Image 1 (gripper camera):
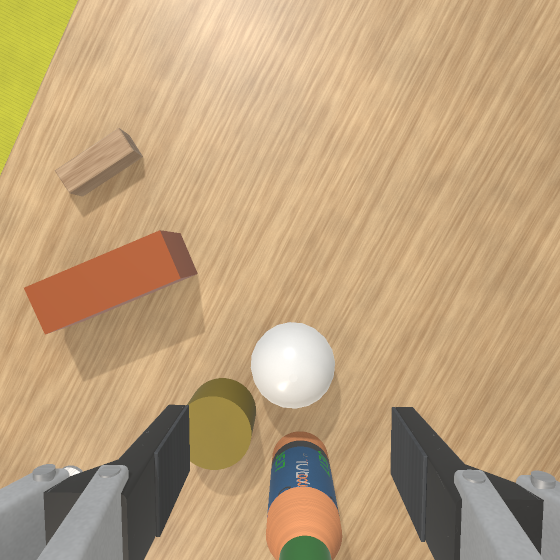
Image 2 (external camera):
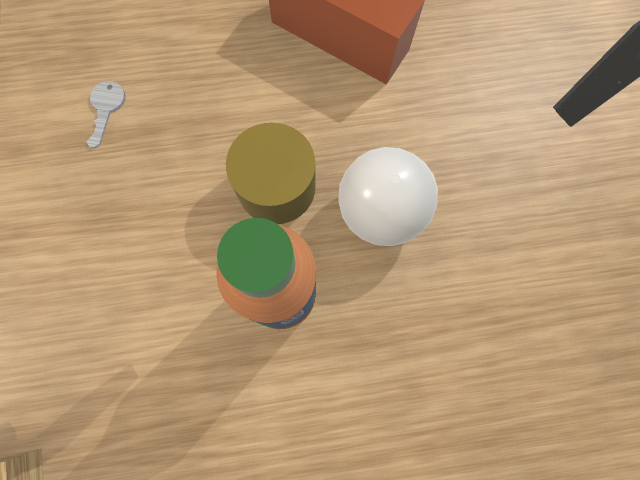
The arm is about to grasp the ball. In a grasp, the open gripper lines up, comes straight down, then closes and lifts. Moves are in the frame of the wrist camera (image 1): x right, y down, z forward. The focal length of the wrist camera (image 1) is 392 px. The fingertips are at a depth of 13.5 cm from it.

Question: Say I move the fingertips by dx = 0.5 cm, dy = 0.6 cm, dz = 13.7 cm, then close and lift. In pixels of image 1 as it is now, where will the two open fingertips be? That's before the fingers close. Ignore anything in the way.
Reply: [242, 367] and [341, 368]

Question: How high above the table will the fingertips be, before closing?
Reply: 3.5 cm

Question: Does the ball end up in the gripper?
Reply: Yes.

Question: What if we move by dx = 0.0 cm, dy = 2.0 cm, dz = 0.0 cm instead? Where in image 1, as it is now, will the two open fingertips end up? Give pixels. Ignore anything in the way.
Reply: [189, 494] and [390, 497]

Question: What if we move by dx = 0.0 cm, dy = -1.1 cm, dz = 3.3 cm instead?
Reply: [207, 382] and [369, 383]

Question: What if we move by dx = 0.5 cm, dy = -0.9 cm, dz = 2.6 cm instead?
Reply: [216, 389] and [385, 390]

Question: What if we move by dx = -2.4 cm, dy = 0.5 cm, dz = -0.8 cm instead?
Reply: [111, 463] and [324, 465]

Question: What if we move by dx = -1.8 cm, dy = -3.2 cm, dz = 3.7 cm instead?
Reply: [167, 331] and [324, 332]

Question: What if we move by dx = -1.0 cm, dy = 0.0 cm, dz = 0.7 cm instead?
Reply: [167, 429] and [357, 431]
